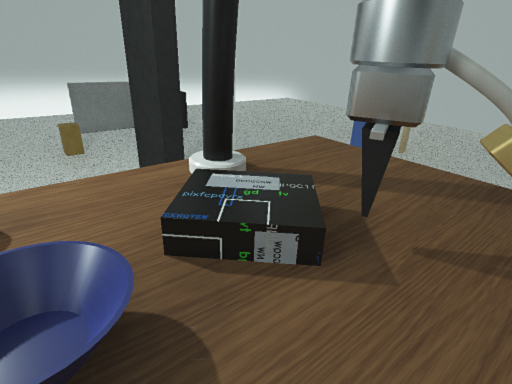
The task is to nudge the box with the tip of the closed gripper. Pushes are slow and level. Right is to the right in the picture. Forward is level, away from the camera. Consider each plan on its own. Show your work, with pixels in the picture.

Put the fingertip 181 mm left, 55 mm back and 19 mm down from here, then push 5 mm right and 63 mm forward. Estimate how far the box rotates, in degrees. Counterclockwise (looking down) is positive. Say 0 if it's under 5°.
Center of mass: (248, 209)
Path: (168, 258) to (188, 221)
Looking along the push, its line passes 60 mm left of the center of mass.
Pushing on the left turns it clockwise.
Answer: -24

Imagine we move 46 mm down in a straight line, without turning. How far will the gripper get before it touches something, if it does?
Path of the gripper's tip: (365, 214) to (357, 253)
Height above the table: 31 mm to -15 mm
After 31 mm, a finger hits the table at (362, 242).
Answer: About 31 mm

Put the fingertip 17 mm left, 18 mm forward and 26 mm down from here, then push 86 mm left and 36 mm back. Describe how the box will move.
Center of mass: (248, 209)
Path: (339, 226) to (260, 243)
Looking along the push, its line passes 43 mm left of the center of mass.
Pushing on the left turns it clockwise.
Answer: It slides, and turns clockwise by about 30° (seen from above).

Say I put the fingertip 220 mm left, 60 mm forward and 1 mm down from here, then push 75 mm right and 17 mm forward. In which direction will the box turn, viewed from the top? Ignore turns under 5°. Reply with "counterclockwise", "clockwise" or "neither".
Center of mass: (248, 209)
Path: (158, 184) to (225, 181)
Looking along the push, its line passes 59 mm left of the center of mass.
Pushing on the left turns it clockwise.
Answer: clockwise

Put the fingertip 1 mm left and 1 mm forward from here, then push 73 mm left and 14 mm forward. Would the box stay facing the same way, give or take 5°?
Center of mass: (248, 209)
Path: (363, 213) to (288, 204)
The line of the push goes through the center of mass.
That leaves almost no lever to turn it.
Answer: Yes.

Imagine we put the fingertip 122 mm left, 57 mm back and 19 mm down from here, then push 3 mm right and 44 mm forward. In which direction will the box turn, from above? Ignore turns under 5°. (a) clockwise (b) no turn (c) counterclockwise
Center of mass: (248, 209)
Path: (238, 262) to (244, 234)
Looking along the push, its line passes 1 mm left of the center of mass.
That leaves almost no lever to turn it.
Answer: b
